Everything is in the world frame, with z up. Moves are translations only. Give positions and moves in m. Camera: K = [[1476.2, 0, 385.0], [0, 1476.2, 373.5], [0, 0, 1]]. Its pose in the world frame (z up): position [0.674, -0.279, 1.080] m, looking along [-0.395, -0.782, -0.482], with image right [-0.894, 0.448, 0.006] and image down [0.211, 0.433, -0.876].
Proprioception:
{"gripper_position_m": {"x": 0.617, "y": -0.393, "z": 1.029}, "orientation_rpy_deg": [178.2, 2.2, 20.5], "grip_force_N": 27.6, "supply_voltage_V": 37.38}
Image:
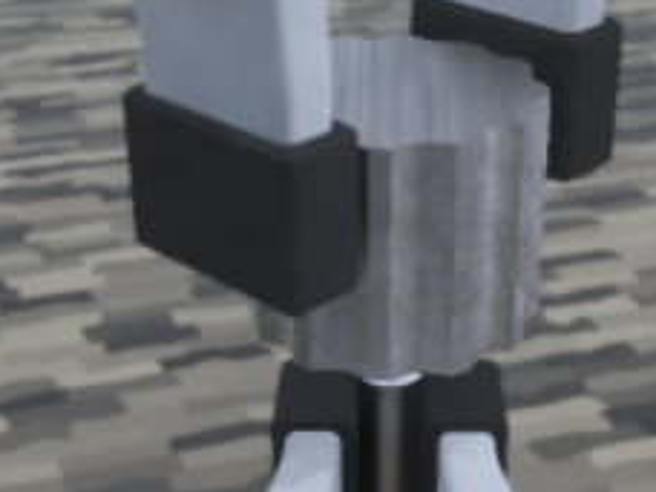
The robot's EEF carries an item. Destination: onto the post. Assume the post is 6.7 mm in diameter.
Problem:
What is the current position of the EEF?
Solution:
{"x": 0.617, "y": -0.393, "z": 1.029}
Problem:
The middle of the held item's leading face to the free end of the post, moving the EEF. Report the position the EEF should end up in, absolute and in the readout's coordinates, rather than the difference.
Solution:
{"x": 0.616, "y": -0.396, "z": 1.020}
